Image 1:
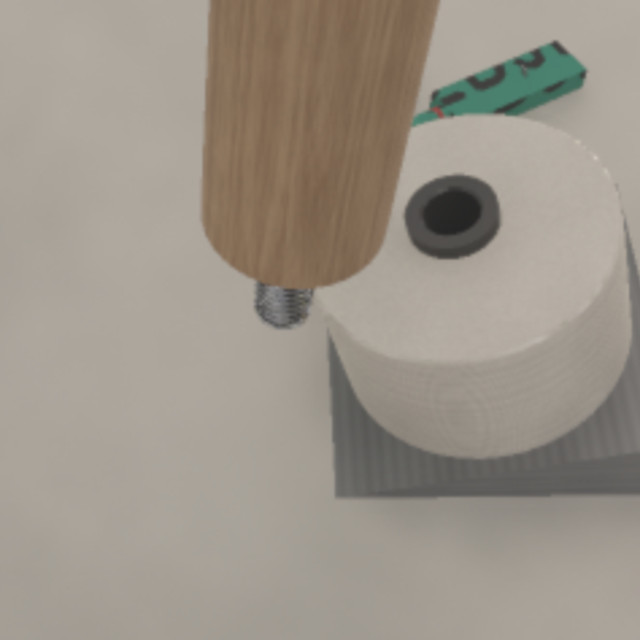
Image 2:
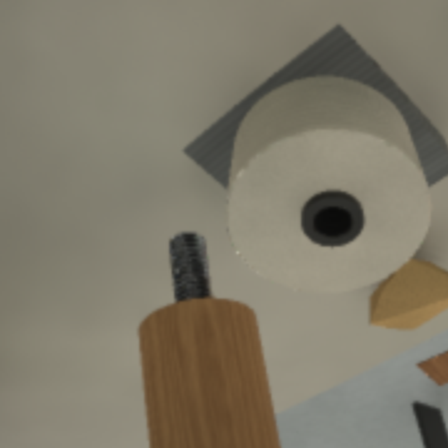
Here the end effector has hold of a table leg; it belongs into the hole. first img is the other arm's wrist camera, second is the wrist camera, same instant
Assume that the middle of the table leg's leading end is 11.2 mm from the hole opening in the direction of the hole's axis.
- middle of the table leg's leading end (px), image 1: [282, 307]
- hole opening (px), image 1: [451, 210]
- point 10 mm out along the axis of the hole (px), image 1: [440, 167]
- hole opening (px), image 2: [333, 223]
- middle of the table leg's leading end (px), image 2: [186, 241]
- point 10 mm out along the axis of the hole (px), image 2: [335, 251]
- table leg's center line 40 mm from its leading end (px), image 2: [211, 422]
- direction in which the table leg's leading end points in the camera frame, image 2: [-0.17, -0.84, 0.51]
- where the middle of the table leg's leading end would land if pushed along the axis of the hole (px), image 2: [193, 209]
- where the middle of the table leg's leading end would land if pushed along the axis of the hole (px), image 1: [302, 352]
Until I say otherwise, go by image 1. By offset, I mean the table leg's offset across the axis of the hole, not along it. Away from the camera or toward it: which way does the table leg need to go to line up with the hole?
away
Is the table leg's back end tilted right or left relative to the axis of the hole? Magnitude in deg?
right, 19 deg
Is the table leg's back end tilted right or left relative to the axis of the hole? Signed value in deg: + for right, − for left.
19
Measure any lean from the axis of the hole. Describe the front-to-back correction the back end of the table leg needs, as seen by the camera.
Leaning away from the camera
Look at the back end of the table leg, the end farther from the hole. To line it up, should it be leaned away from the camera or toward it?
Away
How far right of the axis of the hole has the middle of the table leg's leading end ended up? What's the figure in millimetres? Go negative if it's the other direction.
-28
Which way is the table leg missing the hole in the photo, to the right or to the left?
It's missing it to the left.
